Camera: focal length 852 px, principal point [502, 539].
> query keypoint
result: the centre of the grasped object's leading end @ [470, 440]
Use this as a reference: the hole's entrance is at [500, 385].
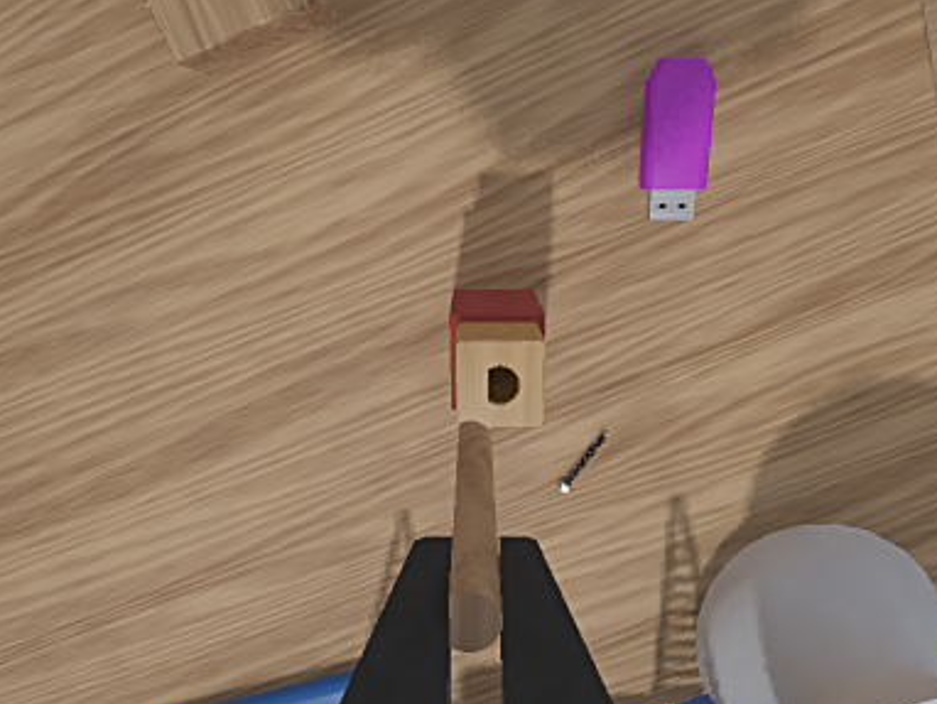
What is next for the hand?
Move the grasped object 7 mm right and 1 mm toward the top of the picture. Then push it straight in.
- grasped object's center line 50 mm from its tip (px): [469, 535]
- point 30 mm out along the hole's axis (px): [504, 417]
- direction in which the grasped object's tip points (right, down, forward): [-0.03, -0.40, 0.91]
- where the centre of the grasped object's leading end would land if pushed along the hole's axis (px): [471, 390]
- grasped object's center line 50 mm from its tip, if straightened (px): [469, 535]
